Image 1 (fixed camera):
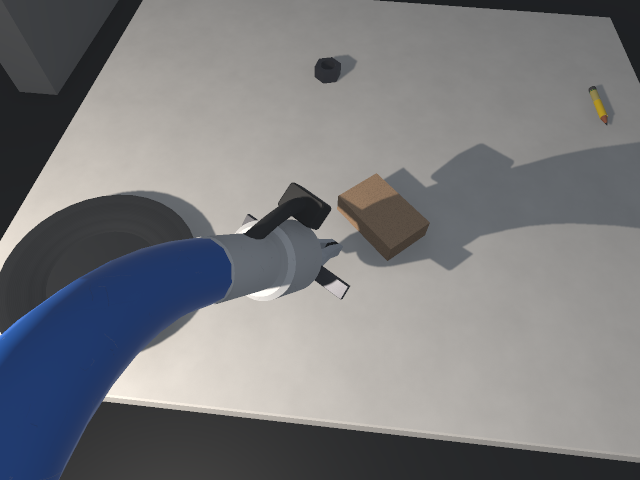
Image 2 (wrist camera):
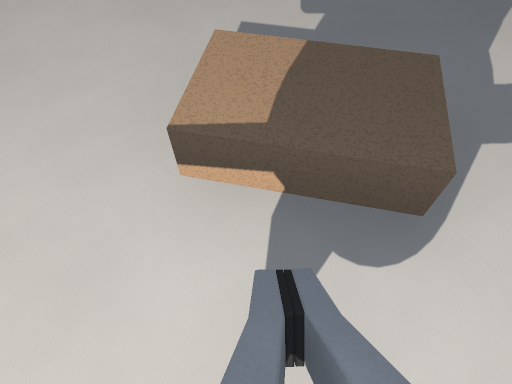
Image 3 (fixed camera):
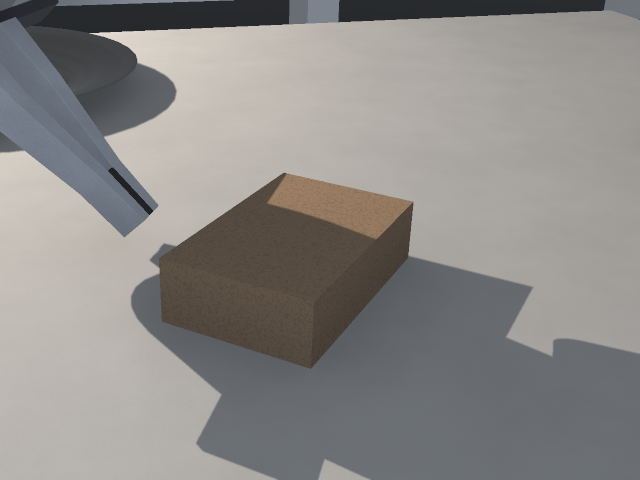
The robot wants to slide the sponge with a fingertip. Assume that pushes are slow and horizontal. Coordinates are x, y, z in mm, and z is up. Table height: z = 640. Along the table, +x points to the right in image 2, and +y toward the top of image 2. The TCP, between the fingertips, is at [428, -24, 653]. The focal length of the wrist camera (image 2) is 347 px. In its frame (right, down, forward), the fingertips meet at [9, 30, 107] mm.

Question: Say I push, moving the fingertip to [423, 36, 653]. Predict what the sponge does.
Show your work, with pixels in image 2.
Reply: The push goes from [283, 290] to [265, 145].
In image 2, it goes mostly up.
The center of mass is at [310, 115].
The push's line passes left of the center of mass.
Pushing up, left of the center of mass, turns it clockwise.
Answer: It slides, and turns clockwise by about 10° (seen from above).
